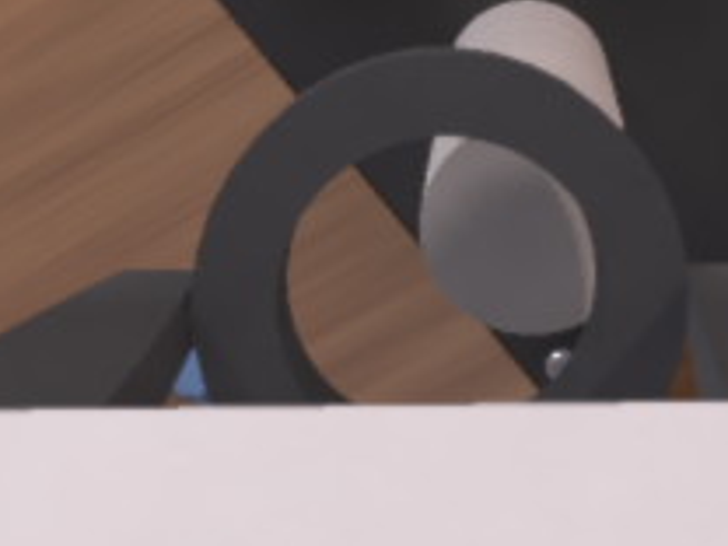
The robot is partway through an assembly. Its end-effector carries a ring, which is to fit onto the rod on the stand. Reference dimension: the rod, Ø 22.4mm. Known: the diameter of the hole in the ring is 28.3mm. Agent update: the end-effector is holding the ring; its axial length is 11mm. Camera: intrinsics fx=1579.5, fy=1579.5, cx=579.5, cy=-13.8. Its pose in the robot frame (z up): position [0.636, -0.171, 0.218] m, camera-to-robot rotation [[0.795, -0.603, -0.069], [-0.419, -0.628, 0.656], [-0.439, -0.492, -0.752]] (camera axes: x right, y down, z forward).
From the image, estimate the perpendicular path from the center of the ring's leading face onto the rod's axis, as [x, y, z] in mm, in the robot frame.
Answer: [7.5, -2.7, -3.2]
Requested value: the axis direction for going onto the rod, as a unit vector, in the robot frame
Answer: [0.00, 0.77, -0.64]
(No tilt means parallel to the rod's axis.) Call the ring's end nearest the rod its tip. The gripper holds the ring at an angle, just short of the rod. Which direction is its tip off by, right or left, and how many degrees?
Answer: Left, 3 degrees
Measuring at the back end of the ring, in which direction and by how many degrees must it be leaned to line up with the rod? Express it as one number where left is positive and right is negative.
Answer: +3°
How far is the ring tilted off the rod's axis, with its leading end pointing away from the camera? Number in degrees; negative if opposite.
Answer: 9
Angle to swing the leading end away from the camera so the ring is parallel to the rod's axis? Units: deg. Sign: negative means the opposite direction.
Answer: -9
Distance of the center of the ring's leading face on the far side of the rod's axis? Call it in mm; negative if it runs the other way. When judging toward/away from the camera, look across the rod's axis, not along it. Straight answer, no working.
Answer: 2
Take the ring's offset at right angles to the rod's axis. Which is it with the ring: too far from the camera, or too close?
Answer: Too far from the camera, 2 mm.
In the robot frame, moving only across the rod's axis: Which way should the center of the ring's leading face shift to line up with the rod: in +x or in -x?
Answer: +x
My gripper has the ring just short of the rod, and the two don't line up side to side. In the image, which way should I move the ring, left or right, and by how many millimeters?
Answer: Right, 8 mm
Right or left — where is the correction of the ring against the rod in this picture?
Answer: Right
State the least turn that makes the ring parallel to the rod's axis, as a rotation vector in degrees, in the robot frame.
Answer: [5, -5, -6]
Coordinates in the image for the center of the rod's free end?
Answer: [532, 227]
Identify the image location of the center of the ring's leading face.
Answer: [442, 276]
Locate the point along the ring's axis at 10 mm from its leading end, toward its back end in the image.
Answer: [443, 300]
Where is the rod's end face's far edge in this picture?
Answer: [527, 334]
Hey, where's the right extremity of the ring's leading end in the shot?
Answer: [670, 283]
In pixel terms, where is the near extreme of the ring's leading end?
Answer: [451, 46]
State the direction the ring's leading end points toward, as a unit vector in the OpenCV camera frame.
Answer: [-0.09, -0.02, 1.00]
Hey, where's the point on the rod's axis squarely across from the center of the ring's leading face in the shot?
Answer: [533, 262]
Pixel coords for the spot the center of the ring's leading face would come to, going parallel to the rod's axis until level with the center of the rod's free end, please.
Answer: [447, 240]
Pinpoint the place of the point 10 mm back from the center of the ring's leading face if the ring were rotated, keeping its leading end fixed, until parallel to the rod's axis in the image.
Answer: [437, 316]
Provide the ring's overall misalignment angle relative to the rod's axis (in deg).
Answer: 9
